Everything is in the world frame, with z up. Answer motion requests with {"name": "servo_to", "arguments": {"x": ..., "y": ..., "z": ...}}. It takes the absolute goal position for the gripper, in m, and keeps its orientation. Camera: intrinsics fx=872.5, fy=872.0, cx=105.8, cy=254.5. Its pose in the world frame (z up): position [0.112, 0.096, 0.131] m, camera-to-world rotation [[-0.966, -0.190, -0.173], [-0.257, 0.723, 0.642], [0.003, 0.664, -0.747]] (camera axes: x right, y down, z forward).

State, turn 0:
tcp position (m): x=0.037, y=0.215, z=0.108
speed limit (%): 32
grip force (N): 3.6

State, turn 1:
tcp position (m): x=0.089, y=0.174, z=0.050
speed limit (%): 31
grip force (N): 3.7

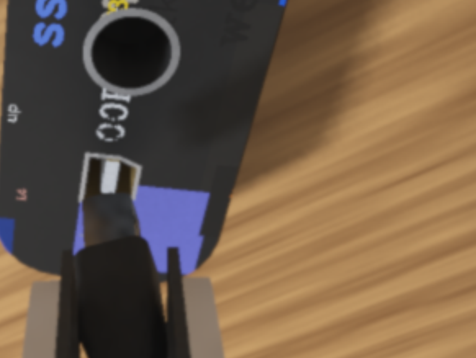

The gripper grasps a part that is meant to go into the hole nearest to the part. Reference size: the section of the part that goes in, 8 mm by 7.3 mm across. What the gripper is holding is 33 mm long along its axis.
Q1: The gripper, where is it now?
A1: x=0.089, y=0.174, z=0.050
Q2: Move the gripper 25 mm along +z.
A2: {"name": "servo_to", "arguments": {"x": 0.089, "y": 0.174, "z": 0.075}}
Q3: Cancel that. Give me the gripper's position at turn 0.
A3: x=0.037, y=0.215, z=0.108
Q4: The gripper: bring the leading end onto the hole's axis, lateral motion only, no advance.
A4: {"name": "servo_to", "arguments": {"x": 0.089, "y": 0.175, "z": 0.050}}
